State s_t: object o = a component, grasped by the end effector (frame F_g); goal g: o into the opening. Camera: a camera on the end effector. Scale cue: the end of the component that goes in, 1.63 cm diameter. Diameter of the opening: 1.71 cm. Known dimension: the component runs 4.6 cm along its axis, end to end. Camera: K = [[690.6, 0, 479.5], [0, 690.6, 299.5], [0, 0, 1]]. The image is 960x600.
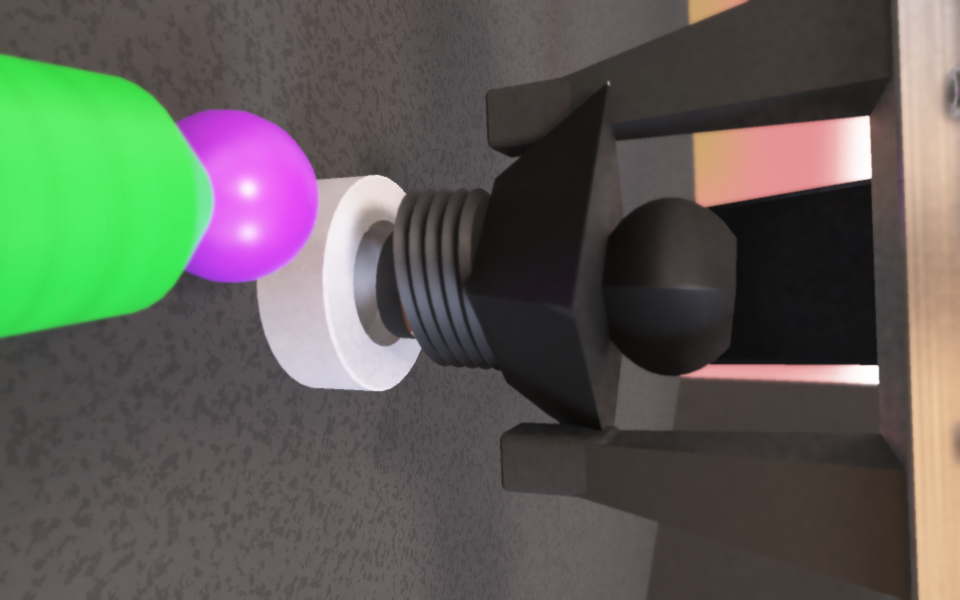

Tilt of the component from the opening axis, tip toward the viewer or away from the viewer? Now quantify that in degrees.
Toward, 3 degrees

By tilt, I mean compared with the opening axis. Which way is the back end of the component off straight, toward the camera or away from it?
Away from the camera, by 3°.

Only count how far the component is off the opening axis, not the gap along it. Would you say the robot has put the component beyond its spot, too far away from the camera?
No

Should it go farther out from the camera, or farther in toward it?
Farther out from the camera, 1.9 mm.

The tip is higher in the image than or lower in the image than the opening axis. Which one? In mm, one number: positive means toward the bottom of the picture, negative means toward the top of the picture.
-0.2

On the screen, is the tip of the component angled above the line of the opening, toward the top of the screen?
Yes

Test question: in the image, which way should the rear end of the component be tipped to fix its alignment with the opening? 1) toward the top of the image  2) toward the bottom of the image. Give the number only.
1
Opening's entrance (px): [386, 283]
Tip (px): [399, 282]
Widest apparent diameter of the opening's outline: 113 px
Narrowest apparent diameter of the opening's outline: 55 px
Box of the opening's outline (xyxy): [356, 226, 412, 339]
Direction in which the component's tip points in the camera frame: [-0.95, -0.04, 0.31]
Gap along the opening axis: 3.2 mm
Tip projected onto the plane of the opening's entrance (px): [380, 282]
